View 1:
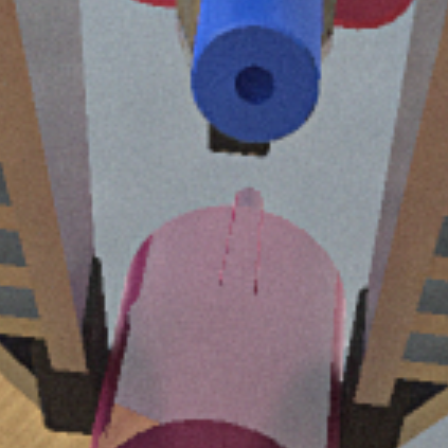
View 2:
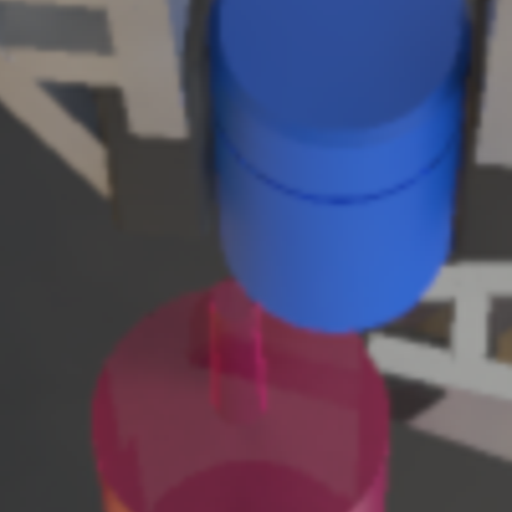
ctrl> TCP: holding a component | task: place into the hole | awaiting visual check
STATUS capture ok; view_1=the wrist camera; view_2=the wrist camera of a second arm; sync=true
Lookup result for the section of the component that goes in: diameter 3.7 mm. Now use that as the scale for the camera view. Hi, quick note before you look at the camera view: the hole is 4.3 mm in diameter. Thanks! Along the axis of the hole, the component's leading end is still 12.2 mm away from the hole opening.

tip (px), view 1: (249, 200)
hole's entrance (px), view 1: (255, 85)
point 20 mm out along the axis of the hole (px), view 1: (246, 183)
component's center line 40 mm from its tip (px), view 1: (217, 440)
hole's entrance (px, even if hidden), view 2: (335, 230)
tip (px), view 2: (233, 300)
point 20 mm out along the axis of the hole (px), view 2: (332, 362)
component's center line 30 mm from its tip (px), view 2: (244, 476)
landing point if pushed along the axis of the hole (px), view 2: (228, 215)
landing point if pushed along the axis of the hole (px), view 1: (254, 141)
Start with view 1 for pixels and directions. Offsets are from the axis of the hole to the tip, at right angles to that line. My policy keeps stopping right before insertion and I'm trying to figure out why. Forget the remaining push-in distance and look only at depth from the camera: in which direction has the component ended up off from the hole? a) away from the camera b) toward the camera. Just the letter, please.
a
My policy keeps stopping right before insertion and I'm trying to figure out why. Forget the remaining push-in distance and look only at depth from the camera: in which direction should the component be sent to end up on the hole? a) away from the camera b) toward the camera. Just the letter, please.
b
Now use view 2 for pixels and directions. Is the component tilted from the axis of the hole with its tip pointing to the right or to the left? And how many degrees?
0.0°
